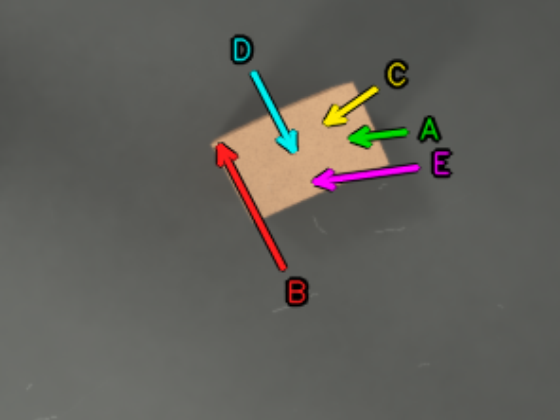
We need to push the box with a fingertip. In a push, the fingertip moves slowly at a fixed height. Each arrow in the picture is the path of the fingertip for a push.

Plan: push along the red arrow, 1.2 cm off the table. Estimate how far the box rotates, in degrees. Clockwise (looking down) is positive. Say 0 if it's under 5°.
47
